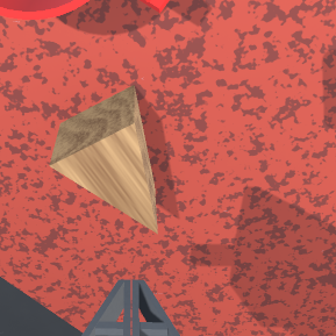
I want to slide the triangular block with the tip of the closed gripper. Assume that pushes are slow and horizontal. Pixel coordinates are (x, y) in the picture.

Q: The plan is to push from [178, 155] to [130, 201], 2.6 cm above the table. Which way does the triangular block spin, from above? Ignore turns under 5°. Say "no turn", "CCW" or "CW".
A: CW
